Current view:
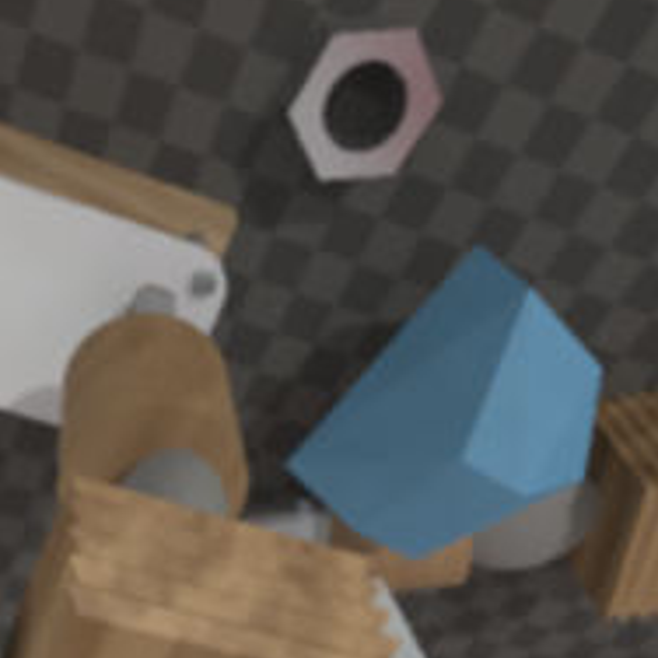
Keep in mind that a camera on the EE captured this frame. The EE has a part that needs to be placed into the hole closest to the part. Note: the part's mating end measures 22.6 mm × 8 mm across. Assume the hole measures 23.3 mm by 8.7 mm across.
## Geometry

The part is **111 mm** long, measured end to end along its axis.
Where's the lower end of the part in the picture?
(140, 338)

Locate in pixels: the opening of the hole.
(140, 338)

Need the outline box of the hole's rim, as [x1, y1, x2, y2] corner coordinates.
[102, 280, 179, 390]

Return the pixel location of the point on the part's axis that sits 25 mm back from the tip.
(145, 399)

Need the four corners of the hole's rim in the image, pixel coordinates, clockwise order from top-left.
(140, 280), (179, 293), (139, 390), (102, 379)

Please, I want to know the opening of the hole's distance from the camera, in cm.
20.7 cm

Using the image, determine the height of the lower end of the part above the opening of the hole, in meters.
0.0046

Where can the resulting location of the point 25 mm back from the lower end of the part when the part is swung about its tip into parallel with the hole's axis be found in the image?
(145, 399)

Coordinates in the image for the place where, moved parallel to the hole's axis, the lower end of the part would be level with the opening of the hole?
(139, 328)

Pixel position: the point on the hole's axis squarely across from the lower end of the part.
(140, 348)

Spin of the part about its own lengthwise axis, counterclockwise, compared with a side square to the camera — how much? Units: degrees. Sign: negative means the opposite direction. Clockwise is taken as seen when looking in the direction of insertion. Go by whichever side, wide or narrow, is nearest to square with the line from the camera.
-25

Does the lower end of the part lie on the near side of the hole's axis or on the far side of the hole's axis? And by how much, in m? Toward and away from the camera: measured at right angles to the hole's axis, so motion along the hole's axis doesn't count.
0.0021 m to the near side
